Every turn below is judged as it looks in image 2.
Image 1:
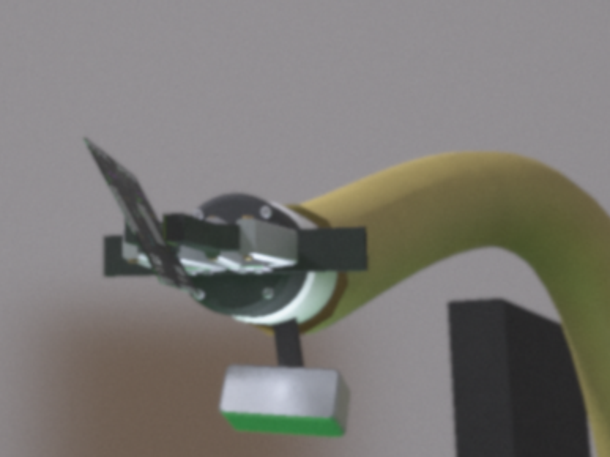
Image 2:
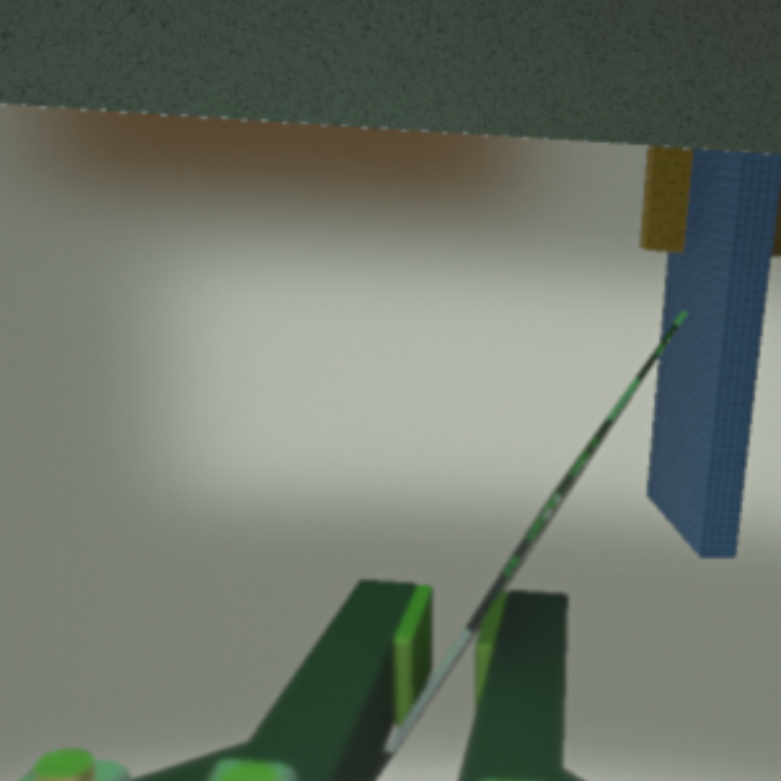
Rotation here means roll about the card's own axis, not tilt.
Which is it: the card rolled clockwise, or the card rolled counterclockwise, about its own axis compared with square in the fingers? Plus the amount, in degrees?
Clockwise, 28 deg
